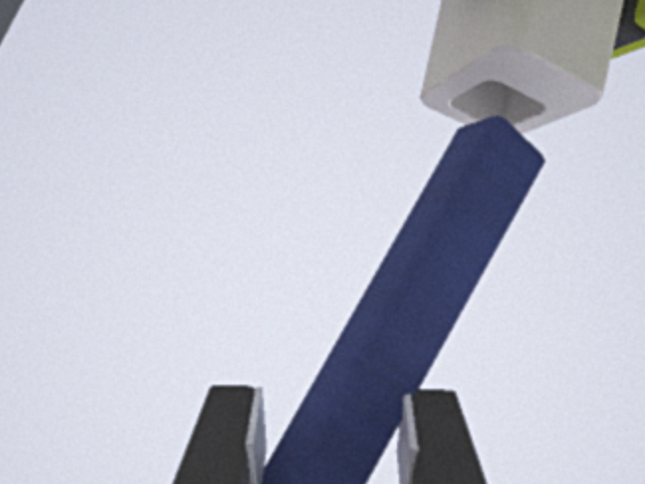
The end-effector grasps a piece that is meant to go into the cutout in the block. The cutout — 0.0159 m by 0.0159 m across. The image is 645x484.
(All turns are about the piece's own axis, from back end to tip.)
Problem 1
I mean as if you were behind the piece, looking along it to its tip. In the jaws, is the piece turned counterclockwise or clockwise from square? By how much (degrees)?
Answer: Clockwise, 27 degrees

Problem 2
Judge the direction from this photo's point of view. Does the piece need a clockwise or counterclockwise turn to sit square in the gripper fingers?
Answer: Counterclockwise

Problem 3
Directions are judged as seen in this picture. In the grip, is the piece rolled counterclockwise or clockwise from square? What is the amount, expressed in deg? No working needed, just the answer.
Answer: Clockwise, 27 degrees

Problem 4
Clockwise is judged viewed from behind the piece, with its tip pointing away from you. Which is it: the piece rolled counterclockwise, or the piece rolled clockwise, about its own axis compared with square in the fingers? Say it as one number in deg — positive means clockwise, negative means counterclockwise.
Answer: 27
